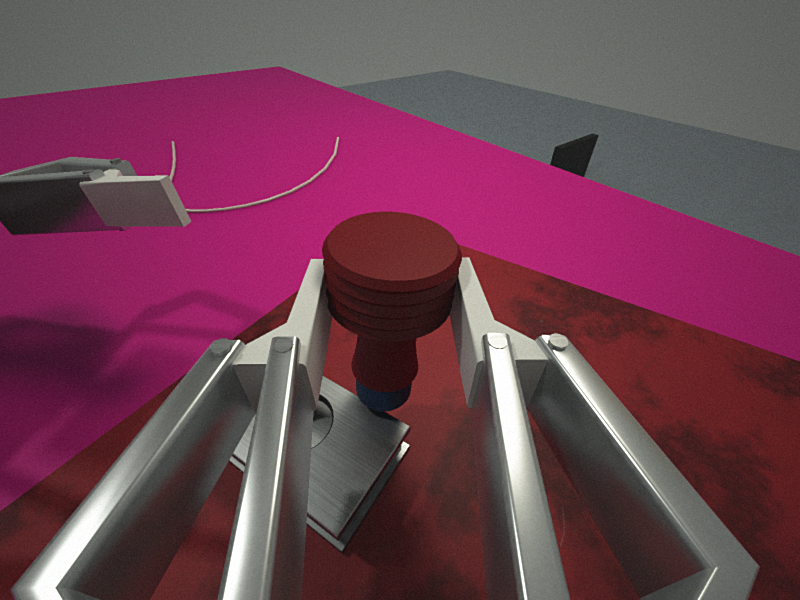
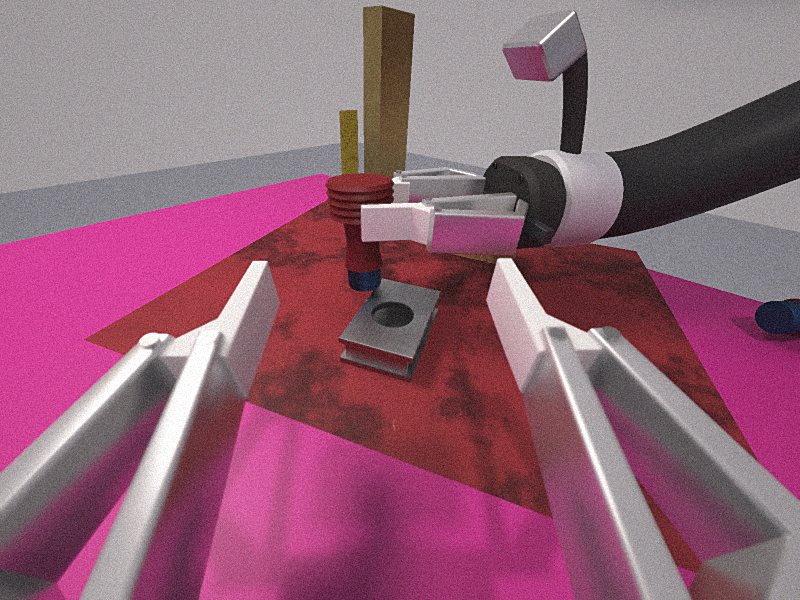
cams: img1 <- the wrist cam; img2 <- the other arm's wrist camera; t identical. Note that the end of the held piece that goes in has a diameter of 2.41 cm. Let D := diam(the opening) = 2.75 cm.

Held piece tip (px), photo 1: (383, 388)
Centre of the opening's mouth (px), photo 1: (298, 420)
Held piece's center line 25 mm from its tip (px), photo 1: (386, 350)
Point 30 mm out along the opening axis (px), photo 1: (284, 377)
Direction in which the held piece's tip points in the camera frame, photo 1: [-0.07, 0.76, 0.64]
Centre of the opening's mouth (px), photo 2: (392, 313)
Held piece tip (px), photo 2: (364, 283)
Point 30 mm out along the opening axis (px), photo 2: (394, 275)
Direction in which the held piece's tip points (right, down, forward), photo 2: [0.00, 0.85, 0.52]
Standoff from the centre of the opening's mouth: 3.5 mm
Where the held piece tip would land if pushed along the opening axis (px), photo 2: (364, 287)
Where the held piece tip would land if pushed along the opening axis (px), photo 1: (383, 393)
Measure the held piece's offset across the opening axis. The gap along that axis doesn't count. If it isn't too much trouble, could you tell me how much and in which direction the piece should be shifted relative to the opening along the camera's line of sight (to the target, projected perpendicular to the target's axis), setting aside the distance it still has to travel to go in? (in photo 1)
3.6 mm toward the camera
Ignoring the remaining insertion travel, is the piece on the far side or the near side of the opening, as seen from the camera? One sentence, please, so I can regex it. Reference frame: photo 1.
It is on the far side.
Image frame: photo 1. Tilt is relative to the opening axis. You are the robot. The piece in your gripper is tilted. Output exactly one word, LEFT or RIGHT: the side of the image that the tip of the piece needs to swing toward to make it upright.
RIGHT
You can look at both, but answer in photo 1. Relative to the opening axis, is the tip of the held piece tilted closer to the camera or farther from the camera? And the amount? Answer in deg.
1° closer
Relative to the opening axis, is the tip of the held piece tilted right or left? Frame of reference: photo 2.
Right
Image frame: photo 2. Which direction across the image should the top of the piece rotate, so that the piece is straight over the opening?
Right
